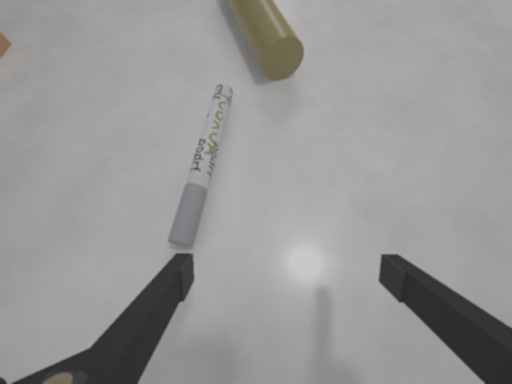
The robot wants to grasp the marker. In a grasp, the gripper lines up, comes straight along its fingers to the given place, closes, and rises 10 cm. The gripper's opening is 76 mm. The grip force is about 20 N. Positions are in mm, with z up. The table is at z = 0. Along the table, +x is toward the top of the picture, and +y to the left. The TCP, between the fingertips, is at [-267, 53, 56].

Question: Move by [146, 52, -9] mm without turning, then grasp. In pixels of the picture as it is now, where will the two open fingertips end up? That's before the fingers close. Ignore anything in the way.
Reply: [149, 58] and [254, 58]

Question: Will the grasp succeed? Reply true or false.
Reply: false
